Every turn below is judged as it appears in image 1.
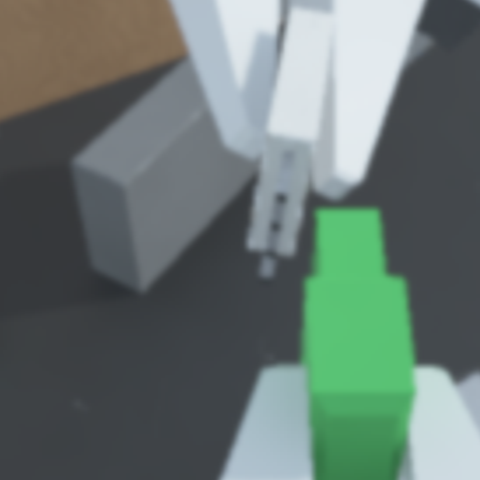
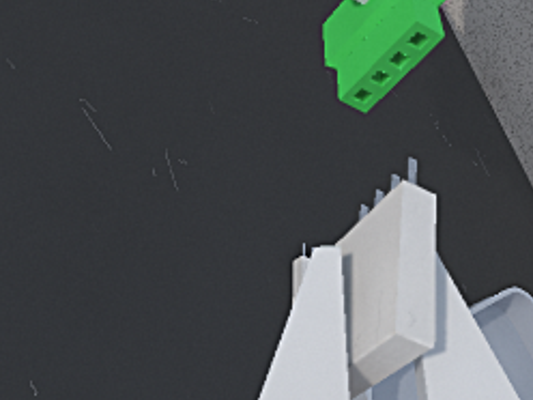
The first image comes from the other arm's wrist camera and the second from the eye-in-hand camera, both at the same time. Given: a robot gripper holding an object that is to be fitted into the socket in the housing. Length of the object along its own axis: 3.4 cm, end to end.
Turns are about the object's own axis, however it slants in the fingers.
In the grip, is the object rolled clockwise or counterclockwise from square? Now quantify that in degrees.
counterclockwise, 28.5°
